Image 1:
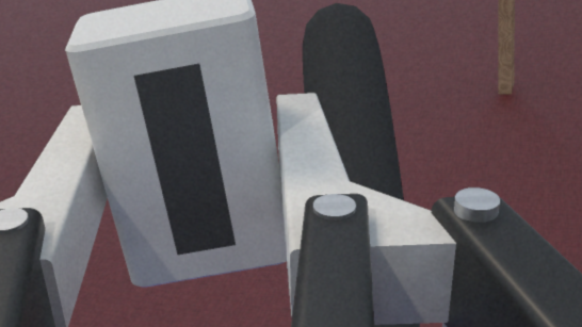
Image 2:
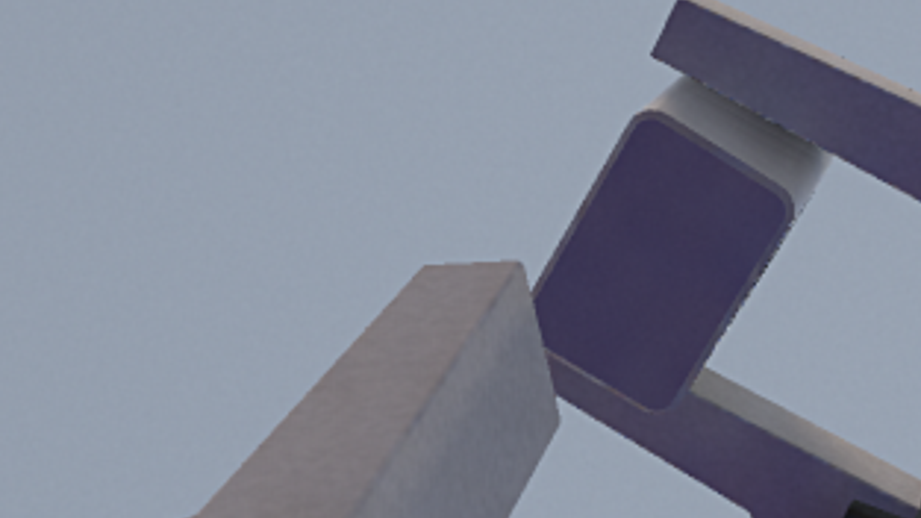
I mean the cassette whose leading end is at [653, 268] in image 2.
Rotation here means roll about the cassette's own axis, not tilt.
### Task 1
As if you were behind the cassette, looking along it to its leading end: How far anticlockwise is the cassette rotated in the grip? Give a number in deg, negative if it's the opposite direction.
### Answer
4
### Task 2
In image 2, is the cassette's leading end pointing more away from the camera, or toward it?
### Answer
Toward
